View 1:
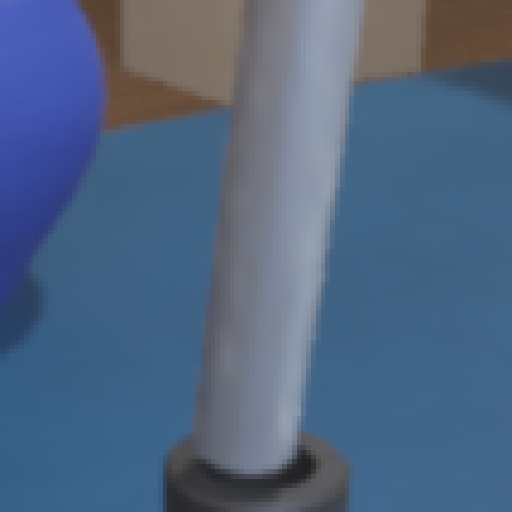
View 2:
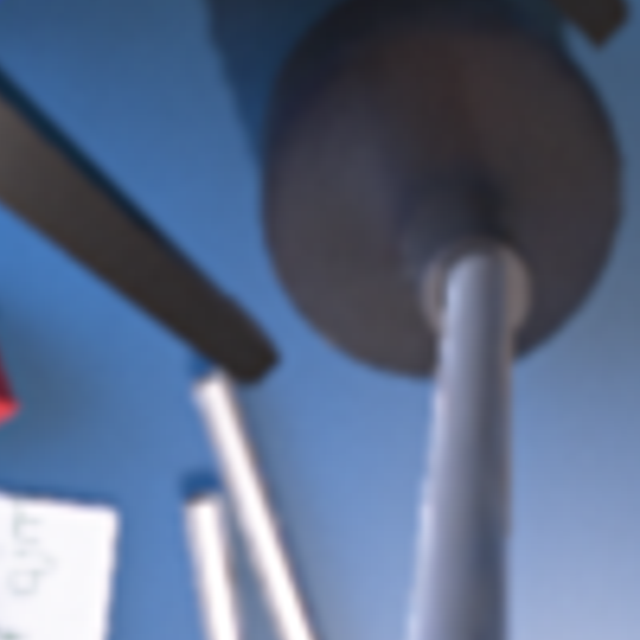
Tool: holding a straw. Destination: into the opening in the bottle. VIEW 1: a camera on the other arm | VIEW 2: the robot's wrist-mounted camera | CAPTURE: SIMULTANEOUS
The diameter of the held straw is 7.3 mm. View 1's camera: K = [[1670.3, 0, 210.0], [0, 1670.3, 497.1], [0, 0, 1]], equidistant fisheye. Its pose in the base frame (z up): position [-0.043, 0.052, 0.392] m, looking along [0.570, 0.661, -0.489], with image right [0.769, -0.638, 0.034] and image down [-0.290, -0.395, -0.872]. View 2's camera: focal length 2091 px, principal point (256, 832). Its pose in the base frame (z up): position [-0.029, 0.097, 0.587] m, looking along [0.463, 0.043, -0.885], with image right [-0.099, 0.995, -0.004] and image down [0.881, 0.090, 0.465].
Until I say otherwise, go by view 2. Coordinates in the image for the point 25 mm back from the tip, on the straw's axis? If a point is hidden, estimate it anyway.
(477, 341)

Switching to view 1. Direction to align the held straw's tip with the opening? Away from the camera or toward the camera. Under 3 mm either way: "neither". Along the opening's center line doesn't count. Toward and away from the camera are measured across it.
neither

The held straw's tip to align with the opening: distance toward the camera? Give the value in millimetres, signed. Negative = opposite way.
-1.0

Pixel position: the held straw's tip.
(242, 444)

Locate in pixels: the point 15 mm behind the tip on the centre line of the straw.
(269, 249)

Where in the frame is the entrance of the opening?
(257, 462)

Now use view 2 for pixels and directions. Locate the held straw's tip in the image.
(480, 286)

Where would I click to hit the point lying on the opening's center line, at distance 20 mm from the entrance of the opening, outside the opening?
(493, 338)

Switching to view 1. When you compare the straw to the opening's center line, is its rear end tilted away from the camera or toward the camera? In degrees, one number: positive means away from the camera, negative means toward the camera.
-4.0

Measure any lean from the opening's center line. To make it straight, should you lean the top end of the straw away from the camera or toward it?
away

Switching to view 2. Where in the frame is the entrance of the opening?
(477, 295)

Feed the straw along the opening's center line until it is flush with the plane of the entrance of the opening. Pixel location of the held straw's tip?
(478, 283)

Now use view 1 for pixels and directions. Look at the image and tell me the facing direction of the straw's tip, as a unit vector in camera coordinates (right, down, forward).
[-0.11, 0.83, 0.55]

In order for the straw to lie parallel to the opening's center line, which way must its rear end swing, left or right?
left

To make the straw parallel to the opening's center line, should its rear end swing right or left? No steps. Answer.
left

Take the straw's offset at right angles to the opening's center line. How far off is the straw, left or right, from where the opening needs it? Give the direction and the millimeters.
1.1 mm left

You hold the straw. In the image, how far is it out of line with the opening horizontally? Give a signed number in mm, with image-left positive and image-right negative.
+1.1 mm

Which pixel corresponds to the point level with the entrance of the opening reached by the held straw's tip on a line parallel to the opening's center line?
(241, 468)

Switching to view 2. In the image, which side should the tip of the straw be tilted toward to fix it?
Left

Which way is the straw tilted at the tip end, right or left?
Right
